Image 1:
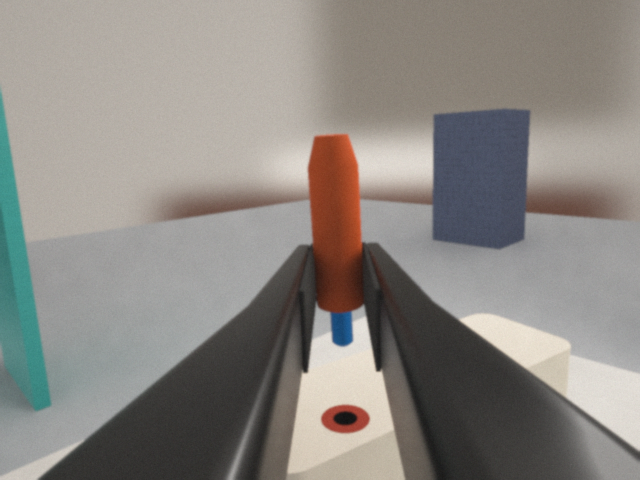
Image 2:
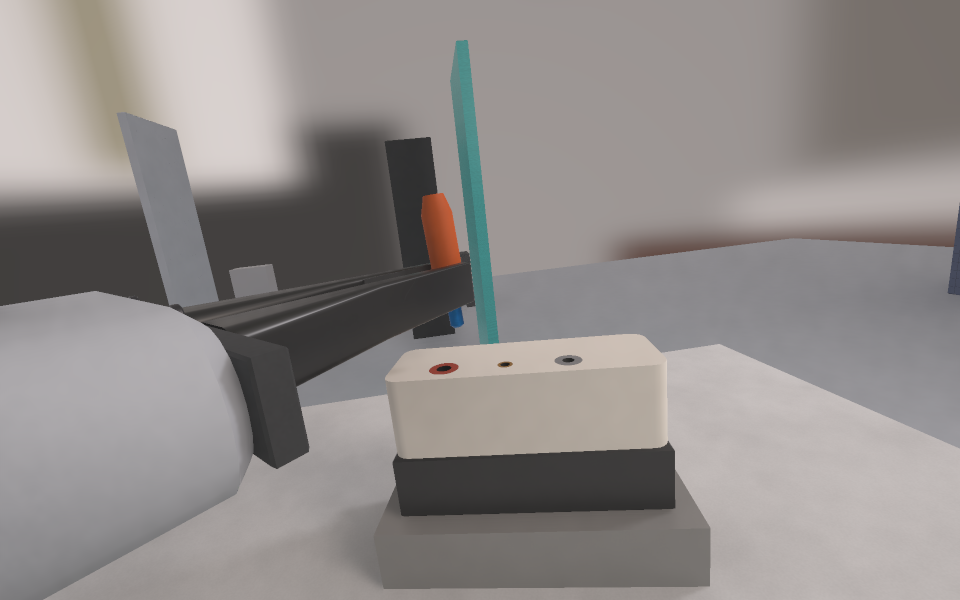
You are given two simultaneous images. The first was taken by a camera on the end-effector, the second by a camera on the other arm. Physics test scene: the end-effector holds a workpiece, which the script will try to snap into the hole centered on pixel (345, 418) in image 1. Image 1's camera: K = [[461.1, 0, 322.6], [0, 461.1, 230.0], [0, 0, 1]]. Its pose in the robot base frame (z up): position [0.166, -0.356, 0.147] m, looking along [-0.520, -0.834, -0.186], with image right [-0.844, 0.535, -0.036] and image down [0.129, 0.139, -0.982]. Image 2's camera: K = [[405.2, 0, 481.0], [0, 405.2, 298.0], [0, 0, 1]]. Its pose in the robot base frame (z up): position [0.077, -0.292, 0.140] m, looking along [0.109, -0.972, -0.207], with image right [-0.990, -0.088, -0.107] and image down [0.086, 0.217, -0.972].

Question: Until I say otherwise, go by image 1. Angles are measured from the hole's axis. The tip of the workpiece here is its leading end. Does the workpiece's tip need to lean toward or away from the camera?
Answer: It needs to lean toward the camera.
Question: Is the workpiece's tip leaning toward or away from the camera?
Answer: It's leaning away from the camera.
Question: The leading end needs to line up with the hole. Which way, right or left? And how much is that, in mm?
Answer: Right, 0.1 mm
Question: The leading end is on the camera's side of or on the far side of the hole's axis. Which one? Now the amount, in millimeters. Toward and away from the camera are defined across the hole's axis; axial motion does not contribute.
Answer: Far side, 10.6 mm
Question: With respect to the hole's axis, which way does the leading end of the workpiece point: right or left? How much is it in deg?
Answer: Right, 1 degree
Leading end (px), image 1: (342, 343)
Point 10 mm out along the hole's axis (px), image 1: (344, 379)
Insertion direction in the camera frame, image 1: [0.04, 0.98, 0.19]
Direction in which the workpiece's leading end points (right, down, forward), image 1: [0.06, 0.97, 0.24]
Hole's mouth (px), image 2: (443, 368)
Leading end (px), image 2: (457, 326)
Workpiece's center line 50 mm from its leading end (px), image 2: (433, 199)
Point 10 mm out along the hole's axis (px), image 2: (440, 344)
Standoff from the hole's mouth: 14.2 mm
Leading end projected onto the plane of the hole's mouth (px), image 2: (461, 359)
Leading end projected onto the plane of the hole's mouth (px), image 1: (344, 394)
